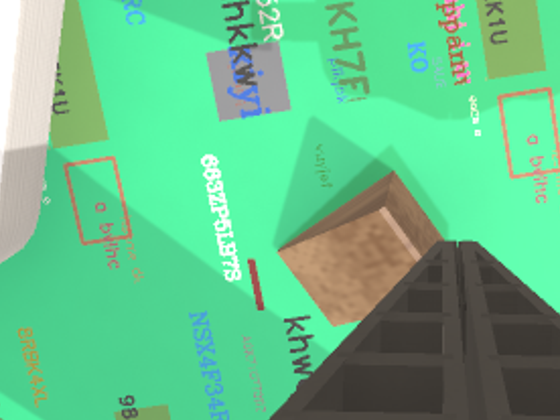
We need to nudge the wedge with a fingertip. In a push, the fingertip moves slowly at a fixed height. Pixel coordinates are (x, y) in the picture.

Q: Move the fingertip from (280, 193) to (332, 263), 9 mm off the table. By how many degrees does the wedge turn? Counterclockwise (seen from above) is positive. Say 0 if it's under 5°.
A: 36
